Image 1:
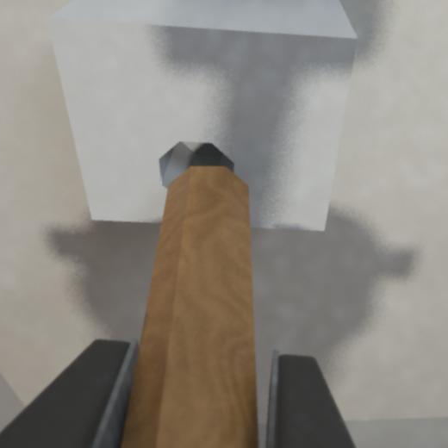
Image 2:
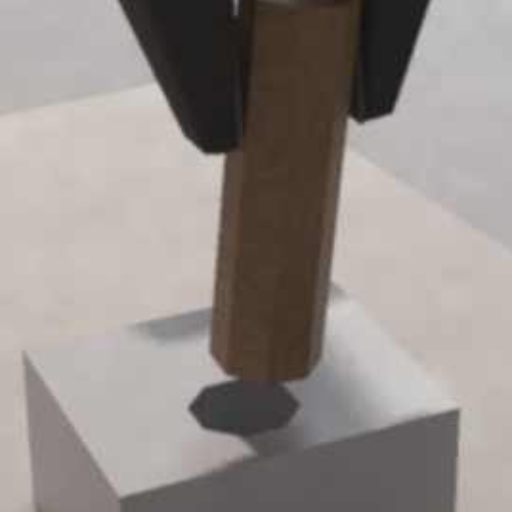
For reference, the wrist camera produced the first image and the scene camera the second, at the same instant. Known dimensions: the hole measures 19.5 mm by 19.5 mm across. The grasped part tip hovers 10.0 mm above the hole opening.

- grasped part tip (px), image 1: (209, 197)
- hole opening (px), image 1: (197, 173)
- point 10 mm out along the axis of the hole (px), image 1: (191, 196)
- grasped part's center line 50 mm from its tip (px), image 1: (196, 397)
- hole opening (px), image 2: (244, 406)
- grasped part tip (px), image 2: (265, 355)
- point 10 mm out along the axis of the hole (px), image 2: (243, 360)
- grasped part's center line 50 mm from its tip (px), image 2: (288, 110)
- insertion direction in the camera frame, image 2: [-0.05, 0.90, 0.43]
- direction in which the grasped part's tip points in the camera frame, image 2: [-0.13, 0.89, 0.44]
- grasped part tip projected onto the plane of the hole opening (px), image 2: (265, 401)
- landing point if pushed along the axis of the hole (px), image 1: (213, 175)

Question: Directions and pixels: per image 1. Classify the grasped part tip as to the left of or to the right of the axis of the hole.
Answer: right

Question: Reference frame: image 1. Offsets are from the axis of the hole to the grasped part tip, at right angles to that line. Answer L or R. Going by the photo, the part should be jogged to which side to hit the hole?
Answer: L

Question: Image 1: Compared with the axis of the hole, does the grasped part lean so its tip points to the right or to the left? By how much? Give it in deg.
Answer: left, 5°

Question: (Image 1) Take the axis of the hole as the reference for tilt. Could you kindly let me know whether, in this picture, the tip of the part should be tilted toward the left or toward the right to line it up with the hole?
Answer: The tip should be tilted toward the right.

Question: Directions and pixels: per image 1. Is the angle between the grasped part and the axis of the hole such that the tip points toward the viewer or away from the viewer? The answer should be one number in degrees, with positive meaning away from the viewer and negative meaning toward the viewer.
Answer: -2
